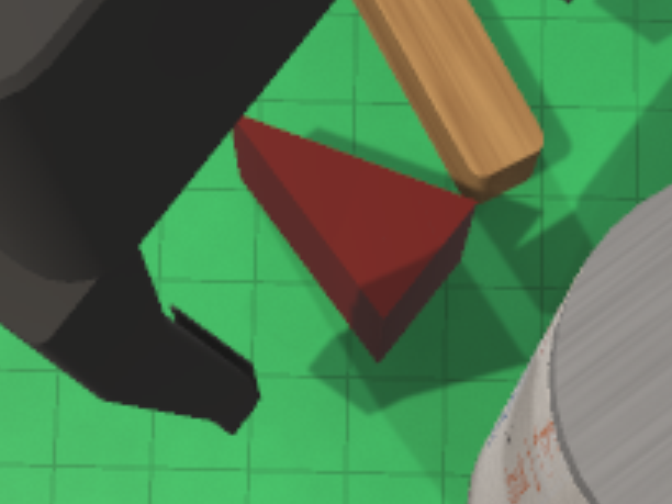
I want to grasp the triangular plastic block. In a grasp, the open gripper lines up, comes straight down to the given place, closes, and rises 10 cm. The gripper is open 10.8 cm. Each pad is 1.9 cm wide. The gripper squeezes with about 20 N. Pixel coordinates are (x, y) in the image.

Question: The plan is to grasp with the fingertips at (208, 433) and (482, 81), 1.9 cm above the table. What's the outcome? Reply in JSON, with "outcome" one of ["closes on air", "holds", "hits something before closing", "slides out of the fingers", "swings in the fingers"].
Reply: {"outcome": "holds"}
